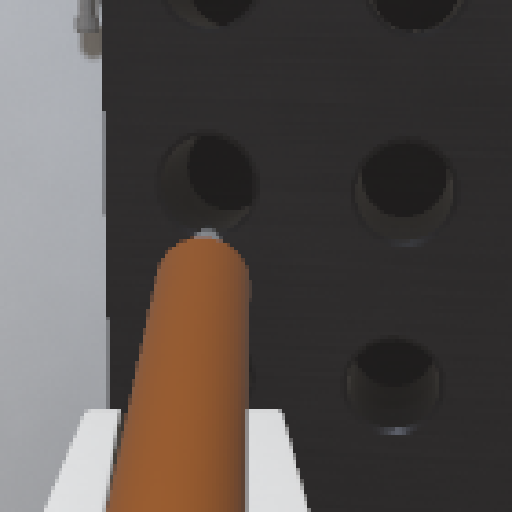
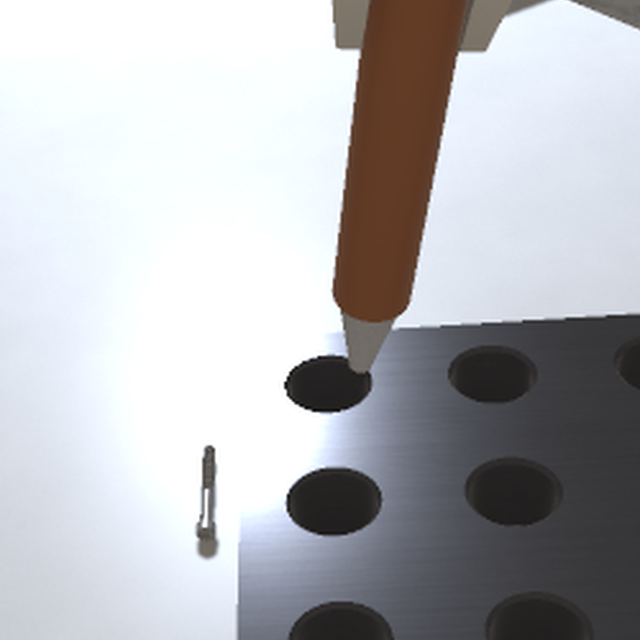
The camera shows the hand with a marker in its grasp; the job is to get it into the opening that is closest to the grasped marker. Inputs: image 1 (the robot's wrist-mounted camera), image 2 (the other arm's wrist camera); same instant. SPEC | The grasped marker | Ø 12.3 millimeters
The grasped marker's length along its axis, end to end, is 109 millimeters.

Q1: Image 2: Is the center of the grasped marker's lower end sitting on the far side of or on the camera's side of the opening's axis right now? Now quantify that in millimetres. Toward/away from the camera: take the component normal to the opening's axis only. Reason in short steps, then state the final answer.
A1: Leading end at (357, 386), opening at (333, 500)
Gap along the axis ≈ 30.2 mm
Pushed straight in, it lands at (361, 509)
Its miss has a component of 9.5 px towards the camera
Scale that way ≈ 3.84 px/mm
Offset = 9.5 / 3.84 = 2.5 mm
So: Camera's side, 2.5 mm
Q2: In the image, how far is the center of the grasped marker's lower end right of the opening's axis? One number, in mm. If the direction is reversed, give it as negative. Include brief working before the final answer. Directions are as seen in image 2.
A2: Leading end at (357, 386), opening at (333, 500)
Gap along the axis ≈ 30.2 mm
Pushed straight in, it lands at (361, 509)
Its miss has a component of 26.9 px right
Scale that way ≈ 5.32 px/mm
Offset = 26.9 / 5.32 = 5.1 mm
So: 5.1
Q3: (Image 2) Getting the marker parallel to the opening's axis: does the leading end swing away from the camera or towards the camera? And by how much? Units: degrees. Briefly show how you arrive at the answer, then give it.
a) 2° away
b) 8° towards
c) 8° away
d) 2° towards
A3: If it were straight, the marker would be seen about 49° from end-on
It's seen about 41° from end-on
Its back end leans 49 - 41 = 8° towards the camera, so its leading end points away from the camera
So: b
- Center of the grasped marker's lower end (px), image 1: (208, 229)
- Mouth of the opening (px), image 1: (207, 185)
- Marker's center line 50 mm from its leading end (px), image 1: (193, 372)
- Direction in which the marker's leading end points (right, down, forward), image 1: [0.00, -0.46, 0.89]
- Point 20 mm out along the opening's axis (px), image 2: (329, 422)
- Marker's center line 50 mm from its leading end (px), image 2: (394, 145)
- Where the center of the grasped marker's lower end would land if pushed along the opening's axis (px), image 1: (235, 201)
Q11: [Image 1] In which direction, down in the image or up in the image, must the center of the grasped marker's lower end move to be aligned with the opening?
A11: Up
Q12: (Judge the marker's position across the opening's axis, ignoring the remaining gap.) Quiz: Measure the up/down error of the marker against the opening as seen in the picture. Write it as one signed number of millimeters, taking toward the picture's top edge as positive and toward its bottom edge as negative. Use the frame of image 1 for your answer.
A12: -2.6 mm
